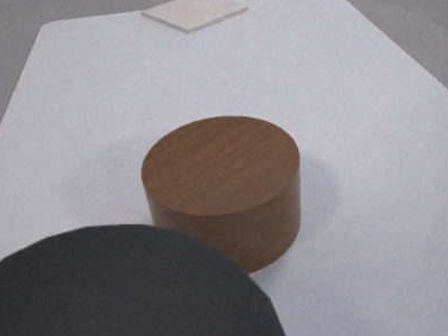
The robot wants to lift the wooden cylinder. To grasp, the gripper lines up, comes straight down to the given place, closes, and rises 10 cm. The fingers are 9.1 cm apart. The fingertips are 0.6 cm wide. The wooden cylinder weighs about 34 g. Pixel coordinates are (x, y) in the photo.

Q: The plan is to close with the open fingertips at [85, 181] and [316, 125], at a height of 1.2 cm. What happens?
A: A finger catches its edge, and pushes it aside.
